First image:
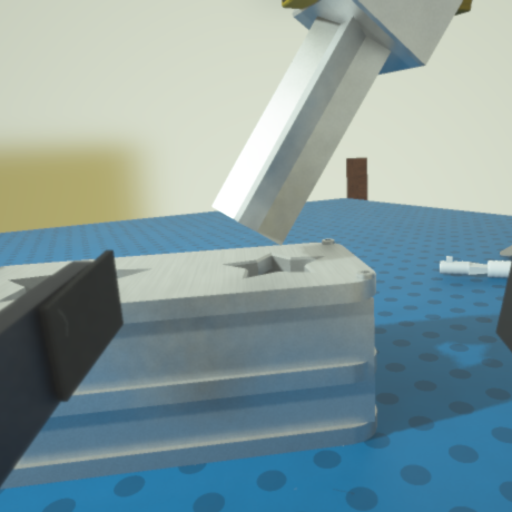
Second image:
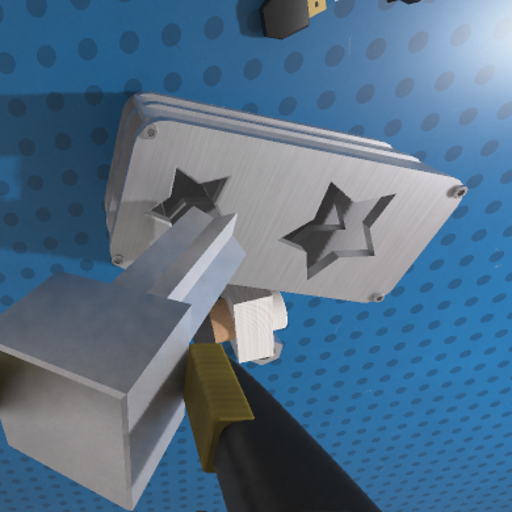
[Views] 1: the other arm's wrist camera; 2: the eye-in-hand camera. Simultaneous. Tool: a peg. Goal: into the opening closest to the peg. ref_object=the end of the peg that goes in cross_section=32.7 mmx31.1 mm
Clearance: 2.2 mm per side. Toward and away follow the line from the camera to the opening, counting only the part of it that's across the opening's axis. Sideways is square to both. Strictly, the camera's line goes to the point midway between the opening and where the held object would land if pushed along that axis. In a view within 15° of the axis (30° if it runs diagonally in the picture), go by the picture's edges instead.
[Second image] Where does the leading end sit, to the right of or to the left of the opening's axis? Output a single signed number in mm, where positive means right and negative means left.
2.5
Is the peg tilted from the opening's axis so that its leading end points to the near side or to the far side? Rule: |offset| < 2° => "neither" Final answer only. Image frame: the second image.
Far side
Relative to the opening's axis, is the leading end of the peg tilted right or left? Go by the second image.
Right
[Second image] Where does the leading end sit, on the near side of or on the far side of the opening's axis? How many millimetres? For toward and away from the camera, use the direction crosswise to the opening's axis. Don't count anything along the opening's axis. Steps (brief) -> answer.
The second image: leading end at (212, 237), opening at (190, 208)
The first image: leading end at (249, 227), opening at (275, 263)
Let g be the gap along the axis, d the offset away from the second image's camera, and s the offset to the right in the second image
s ≈ 2.5 mm
In the second image it looks 16.5 mm out along the axis: 0.48 g + 0.88 d - 0.01 s = 16.5
In the first image it looks 15.8 mm out along the axis: 0.97 g + 0.16 d - 0.17 s = 15.8
Solving: g = 15.0 mm, d = 10.6 mm
Answer: Far side, 10.6 mm
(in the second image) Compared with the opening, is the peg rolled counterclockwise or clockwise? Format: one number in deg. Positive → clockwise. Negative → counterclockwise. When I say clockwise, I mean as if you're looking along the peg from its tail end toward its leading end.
-16
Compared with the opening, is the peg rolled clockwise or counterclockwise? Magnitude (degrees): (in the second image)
Counterclockwise, 16°
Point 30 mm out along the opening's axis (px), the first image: (270, 189)
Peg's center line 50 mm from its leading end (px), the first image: (310, 119)
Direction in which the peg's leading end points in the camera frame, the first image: [-0.49, 0.87, 0.06]
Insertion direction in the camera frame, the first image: [0.05, 0.97, 0.24]
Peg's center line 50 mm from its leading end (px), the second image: (168, 289)
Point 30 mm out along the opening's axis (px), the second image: (206, 238)
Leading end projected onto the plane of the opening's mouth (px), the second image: (204, 222)
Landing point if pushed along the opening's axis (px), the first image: (252, 262)
